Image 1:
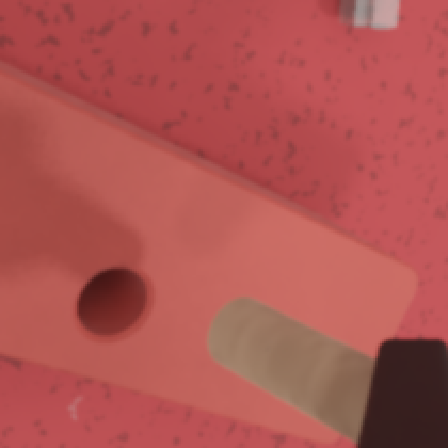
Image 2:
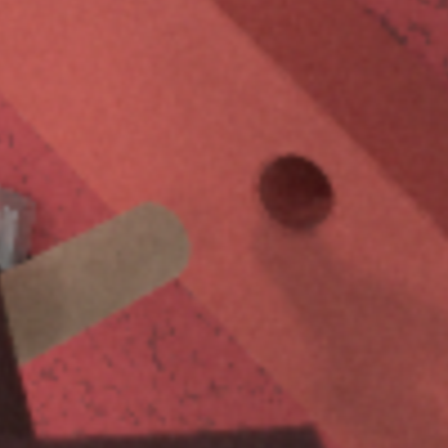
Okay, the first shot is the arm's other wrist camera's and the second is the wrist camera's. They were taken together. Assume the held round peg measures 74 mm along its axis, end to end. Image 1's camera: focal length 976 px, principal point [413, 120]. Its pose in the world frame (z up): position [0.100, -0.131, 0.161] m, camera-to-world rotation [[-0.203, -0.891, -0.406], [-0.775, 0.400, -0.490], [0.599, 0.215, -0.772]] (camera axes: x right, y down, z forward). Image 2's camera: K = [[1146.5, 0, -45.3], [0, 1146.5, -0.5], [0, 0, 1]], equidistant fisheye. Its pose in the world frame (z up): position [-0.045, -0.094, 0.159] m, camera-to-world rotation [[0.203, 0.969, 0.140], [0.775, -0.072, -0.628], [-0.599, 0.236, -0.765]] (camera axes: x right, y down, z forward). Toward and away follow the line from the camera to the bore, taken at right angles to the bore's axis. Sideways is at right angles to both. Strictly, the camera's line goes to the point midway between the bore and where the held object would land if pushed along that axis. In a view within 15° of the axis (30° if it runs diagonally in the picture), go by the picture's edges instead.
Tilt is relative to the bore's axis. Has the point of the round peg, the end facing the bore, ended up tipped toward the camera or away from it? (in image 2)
Toward the camera
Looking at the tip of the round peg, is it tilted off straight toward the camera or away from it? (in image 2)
Toward
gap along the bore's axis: 21 mm
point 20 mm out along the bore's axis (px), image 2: [239, 251]
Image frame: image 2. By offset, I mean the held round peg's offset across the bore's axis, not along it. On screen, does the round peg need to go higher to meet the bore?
No
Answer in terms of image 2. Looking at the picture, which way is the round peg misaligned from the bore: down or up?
Up
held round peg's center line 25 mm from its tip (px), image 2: [37, 305]
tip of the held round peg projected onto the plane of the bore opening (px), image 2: [225, 182]
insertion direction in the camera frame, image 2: [0.60, -0.24, 0.77]
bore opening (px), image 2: [293, 195]
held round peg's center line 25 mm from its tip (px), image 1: [341, 387]
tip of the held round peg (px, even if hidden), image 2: [162, 238]
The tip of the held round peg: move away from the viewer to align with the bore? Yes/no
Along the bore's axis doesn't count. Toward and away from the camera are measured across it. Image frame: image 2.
no
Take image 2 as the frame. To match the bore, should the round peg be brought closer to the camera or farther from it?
Closer
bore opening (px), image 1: [114, 303]
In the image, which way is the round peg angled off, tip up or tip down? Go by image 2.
Tip down
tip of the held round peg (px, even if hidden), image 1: [232, 328]
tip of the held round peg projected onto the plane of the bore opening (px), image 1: [177, 282]
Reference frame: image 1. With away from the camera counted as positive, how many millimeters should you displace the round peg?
-6 mm
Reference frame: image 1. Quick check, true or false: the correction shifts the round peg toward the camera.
True
